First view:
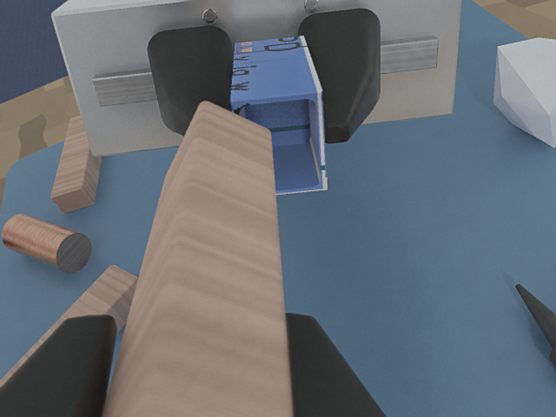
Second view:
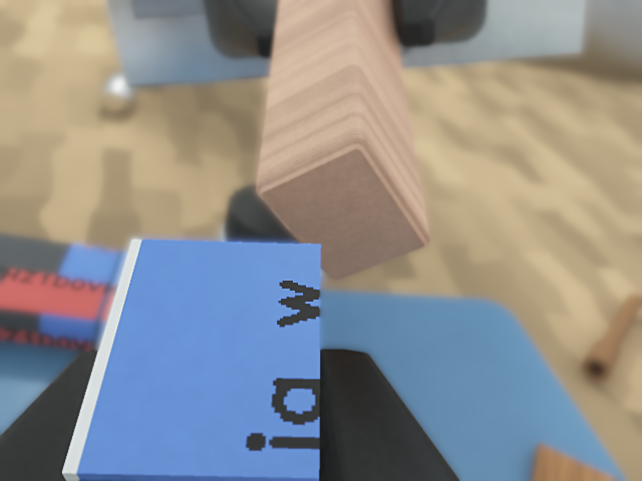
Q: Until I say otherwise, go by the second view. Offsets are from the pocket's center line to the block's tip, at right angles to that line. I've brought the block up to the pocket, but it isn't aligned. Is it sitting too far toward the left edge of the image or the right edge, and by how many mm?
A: The right edge, 14.2 mm

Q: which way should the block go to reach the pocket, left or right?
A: left

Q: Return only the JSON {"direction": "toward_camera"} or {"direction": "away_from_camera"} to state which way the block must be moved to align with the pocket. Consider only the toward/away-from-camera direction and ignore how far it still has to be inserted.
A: {"direction": "away_from_camera"}

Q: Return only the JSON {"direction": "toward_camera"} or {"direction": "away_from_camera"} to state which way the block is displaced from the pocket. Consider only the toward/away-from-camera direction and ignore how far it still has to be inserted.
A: {"direction": "toward_camera"}
